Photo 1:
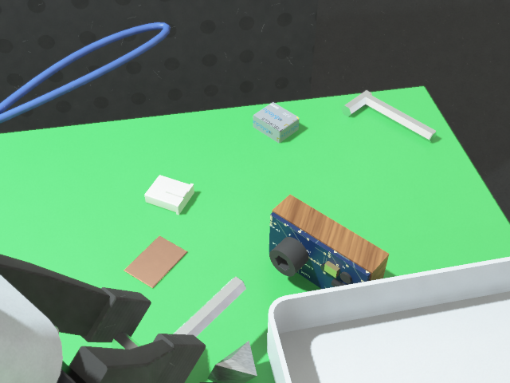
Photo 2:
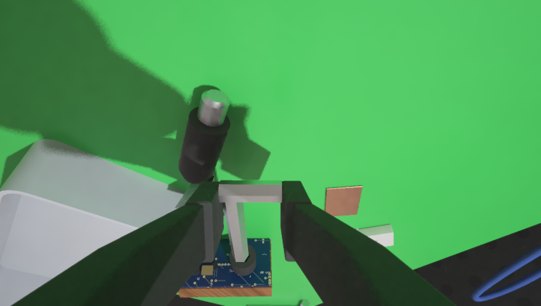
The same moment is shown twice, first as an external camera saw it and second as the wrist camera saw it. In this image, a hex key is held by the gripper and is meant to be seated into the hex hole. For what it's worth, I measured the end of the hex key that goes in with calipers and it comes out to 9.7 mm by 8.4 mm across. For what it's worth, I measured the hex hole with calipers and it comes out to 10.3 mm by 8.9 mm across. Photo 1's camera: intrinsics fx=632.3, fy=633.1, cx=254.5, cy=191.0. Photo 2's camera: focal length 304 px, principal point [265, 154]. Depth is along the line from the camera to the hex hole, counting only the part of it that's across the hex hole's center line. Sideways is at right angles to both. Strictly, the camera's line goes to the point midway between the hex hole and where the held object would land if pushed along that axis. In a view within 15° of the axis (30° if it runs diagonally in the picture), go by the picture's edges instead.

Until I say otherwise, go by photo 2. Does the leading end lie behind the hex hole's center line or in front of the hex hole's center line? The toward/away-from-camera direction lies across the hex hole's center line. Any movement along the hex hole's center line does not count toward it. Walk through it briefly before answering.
Photo 2: leading end at [240, 255], hex hole at [242, 255]
Photo 1: leading end at [240, 282], hex hole at [282, 263]
Let g be the gap along the axis, d the offset away from photo 2's camera, and s the offset to the right in photo 2
s ≈ -1.4 mm
In photo 2 it looks 0.2 mm out along the axis: 0.43 g + 0.9 d + 0.01 s = 0.2
In photo 1 it looks 22.7 mm out along the axis: 0.87 g + 0.41 d + 0.28 s = 22.7
Solving: g = 34.1 mm, d = -16.1 mm
Answer: In front
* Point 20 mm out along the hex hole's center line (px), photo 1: [259, 285]
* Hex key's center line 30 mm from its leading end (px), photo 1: [199, 320]
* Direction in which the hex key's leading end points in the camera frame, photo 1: [0.64, -0.54, 0.54]
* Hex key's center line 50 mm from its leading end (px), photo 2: [233, 207]
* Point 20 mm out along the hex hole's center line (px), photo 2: [241, 241]
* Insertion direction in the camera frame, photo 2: [0.00, 0.69, 0.72]
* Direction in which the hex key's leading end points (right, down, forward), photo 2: [0.01, 0.69, 0.73]
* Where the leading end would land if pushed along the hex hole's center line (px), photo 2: [243, 278]
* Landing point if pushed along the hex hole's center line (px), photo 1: [281, 244]
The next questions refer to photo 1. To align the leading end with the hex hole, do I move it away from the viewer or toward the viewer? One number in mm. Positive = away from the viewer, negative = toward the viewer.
14.0
